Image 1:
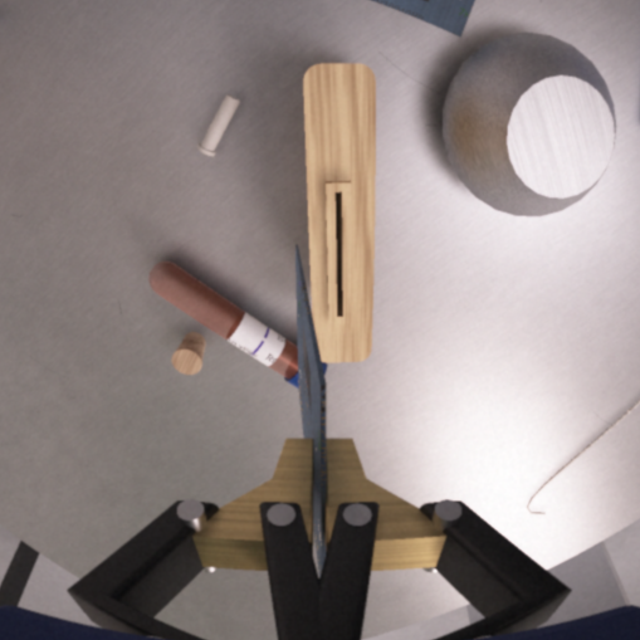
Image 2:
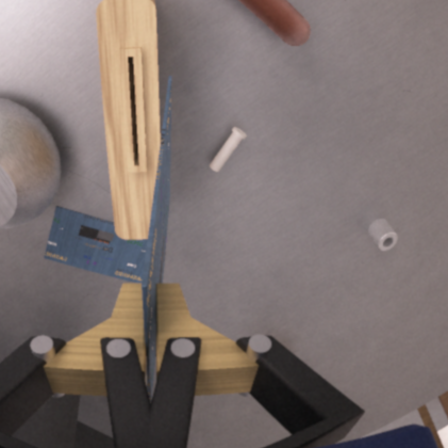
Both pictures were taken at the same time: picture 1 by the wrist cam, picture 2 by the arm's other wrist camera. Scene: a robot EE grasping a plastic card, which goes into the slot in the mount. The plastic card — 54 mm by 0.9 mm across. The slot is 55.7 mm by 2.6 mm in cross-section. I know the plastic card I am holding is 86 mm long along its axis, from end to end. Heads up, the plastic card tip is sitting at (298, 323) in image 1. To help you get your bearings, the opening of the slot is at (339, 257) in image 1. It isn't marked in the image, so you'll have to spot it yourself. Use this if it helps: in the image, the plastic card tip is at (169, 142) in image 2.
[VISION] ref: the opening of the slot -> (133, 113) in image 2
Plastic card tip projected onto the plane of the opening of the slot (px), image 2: (165, 103)
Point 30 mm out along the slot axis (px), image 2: (130, 140)
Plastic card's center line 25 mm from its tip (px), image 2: (165, 184)
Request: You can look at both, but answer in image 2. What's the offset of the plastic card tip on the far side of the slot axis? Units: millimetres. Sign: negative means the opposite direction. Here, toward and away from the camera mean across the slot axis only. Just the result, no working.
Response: -5.4
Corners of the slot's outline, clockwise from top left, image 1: (335, 192), (342, 192), (343, 316), (337, 316)
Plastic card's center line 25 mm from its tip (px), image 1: (302, 358)
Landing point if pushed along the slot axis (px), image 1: (302, 269)
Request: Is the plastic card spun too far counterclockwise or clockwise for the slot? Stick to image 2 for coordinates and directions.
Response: Clockwise
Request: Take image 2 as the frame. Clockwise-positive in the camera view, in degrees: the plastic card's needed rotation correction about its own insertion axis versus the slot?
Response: -2°
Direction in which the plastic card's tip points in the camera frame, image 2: [0.09, -0.57, 0.82]
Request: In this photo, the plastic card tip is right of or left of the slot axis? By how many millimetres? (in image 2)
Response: 15.1 mm right
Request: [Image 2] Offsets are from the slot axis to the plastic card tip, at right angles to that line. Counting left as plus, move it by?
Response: 15.1 mm
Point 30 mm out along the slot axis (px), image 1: (342, 291)
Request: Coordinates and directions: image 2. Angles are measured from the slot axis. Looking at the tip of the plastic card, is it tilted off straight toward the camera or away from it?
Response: Toward
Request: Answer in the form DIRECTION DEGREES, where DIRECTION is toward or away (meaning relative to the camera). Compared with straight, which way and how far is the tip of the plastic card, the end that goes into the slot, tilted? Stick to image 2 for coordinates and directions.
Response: toward 8
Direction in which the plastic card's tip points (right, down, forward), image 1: [-0.09, -0.33, 0.94]
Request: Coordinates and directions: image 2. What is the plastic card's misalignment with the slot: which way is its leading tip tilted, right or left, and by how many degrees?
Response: Right, 5 degrees
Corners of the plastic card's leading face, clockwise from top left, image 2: (168, 79), (171, 79), (170, 195), (167, 195)
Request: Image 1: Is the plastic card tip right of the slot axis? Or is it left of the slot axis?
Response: Left
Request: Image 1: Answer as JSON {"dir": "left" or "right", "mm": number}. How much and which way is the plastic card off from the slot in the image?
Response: {"dir": "left", "mm": 15.3}
